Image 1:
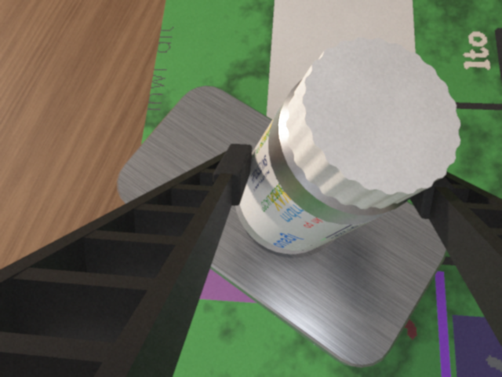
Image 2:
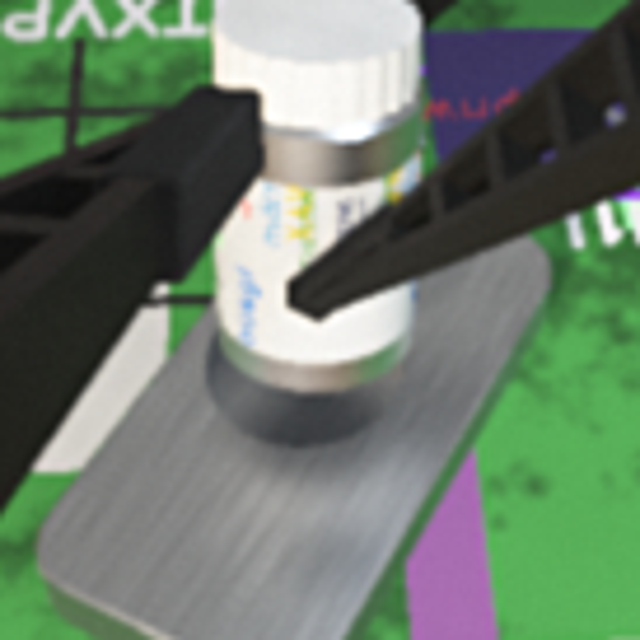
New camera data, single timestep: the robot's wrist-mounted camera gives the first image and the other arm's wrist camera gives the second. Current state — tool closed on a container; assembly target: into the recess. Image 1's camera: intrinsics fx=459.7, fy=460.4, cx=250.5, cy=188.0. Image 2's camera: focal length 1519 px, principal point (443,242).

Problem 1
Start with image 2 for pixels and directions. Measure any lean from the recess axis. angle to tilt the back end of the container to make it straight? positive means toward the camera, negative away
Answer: +16°

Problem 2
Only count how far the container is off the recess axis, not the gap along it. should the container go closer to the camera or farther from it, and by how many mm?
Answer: farther from the camera, 2.3 mm

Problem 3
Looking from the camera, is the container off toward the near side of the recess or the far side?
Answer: Near side

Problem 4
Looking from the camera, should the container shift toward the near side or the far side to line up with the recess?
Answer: Far side

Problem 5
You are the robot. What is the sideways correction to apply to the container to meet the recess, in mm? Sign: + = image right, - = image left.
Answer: -2.7 mm
